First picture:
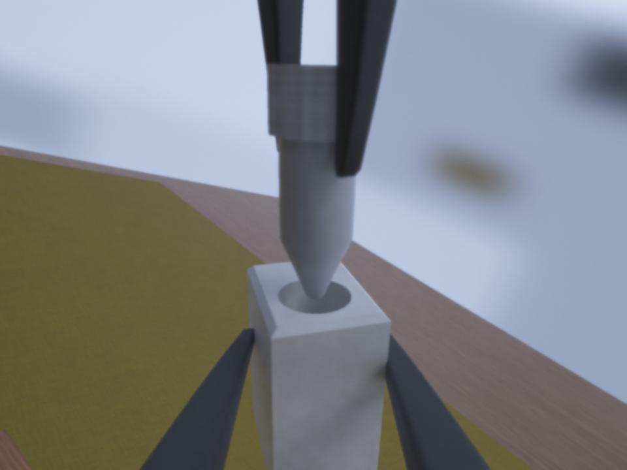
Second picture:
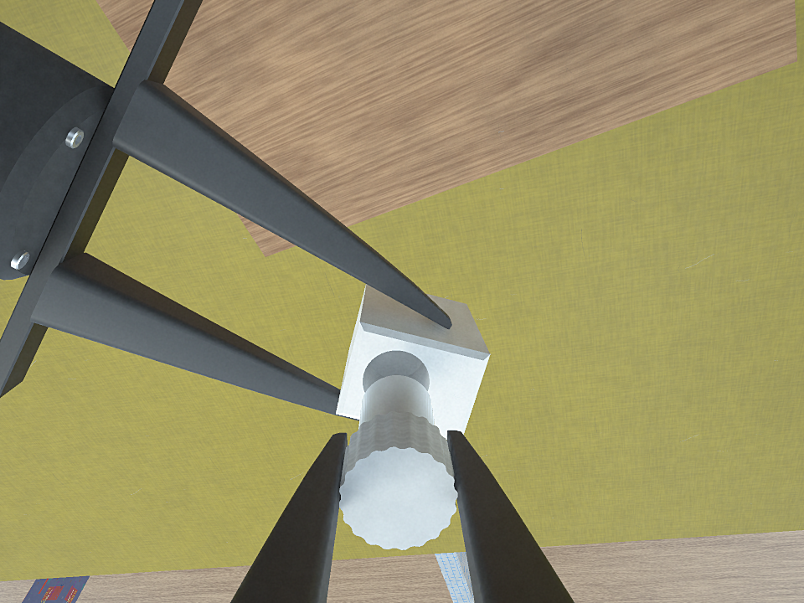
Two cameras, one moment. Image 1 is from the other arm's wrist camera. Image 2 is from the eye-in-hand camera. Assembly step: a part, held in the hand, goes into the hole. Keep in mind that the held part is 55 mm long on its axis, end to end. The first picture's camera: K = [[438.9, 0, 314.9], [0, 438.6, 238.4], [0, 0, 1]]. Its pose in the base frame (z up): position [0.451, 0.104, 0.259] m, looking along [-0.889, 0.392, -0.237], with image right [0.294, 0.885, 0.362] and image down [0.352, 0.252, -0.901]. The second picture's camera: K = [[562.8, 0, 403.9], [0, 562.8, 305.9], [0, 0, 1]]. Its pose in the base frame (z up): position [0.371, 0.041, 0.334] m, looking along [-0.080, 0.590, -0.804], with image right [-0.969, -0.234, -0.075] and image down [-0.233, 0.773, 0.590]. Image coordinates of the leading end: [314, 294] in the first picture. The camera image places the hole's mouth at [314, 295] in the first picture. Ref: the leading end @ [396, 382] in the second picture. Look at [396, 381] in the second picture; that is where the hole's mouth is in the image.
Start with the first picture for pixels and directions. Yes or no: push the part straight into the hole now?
Yes. It's lined up and straight, so slide it straight in.
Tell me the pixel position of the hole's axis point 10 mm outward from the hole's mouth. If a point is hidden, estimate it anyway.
[315, 259]
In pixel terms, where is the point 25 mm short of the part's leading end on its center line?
[316, 200]
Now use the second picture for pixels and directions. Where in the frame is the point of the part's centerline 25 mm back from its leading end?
[396, 424]
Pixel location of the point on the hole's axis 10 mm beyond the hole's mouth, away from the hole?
[396, 397]
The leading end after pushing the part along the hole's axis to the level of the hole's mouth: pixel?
[396, 381]
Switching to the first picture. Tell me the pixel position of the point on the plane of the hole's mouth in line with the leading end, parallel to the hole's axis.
[314, 295]
